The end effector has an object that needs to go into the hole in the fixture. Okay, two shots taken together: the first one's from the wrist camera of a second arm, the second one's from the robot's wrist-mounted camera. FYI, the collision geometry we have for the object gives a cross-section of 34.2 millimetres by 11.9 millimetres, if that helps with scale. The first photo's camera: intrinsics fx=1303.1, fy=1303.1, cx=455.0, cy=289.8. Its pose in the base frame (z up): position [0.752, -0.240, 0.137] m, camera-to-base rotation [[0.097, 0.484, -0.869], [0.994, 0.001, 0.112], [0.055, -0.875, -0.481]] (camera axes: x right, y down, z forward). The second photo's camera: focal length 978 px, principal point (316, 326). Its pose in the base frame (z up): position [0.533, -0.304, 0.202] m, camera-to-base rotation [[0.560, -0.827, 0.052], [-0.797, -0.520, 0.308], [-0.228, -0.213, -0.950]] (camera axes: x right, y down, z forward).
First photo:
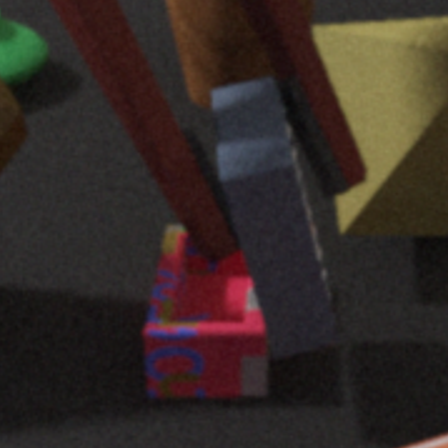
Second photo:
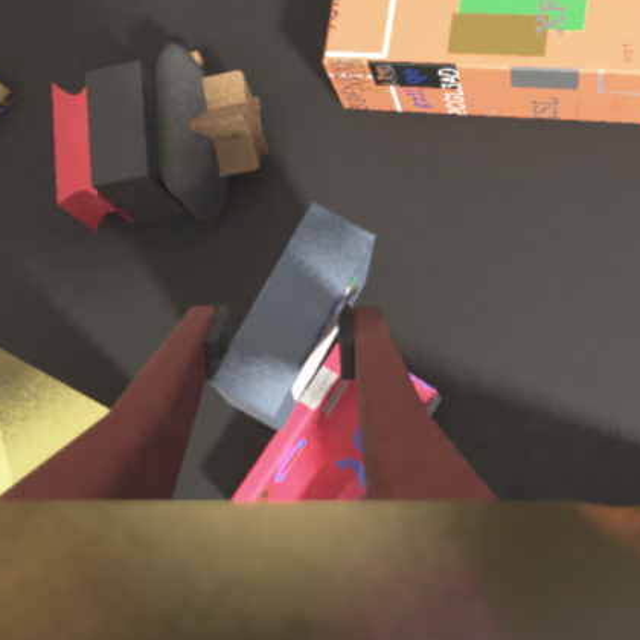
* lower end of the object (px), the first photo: (297, 299)
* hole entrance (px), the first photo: (212, 274)
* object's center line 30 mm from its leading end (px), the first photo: (259, 161)
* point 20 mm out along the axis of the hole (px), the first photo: (209, 180)
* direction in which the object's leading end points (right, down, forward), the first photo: [0.15, 0.81, 0.57]
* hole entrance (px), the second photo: (326, 452)
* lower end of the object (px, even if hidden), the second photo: (297, 342)
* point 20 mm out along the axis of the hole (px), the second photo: (301, 442)
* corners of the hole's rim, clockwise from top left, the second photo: (349, 357), (405, 394), (302, 550), (247, 509)
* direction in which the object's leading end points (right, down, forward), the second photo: [0.00, 0.17, 0.99]
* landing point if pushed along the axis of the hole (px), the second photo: (300, 345)
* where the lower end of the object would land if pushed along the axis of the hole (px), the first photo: (297, 311)
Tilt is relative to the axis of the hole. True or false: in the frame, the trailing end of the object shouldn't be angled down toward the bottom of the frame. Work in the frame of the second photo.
True
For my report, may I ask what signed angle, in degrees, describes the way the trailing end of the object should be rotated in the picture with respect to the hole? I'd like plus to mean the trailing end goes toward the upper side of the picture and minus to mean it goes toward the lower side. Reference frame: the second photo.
+3°
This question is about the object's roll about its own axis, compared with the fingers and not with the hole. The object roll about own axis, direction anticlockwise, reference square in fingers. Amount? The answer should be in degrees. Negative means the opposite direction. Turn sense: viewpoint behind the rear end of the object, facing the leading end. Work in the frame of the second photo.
-29
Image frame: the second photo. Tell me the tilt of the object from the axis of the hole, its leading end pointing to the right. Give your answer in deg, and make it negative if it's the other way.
-13
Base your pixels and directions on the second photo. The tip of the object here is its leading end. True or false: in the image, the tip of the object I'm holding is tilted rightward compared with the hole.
False
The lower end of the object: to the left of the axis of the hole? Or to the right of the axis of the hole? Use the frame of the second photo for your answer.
left
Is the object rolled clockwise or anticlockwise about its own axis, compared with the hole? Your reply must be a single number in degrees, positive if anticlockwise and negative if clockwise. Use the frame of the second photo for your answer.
6
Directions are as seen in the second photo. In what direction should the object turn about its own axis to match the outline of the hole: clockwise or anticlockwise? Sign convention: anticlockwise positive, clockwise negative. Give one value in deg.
-6
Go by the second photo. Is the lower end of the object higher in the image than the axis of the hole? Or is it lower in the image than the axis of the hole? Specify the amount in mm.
higher, 22 mm
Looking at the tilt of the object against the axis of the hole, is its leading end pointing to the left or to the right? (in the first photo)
right
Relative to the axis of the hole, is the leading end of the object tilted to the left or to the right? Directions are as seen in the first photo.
right
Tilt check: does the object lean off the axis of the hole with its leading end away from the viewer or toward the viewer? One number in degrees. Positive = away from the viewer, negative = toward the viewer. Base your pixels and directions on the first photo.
5
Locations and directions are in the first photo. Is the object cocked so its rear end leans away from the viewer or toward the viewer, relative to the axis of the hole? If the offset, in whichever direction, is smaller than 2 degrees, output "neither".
toward
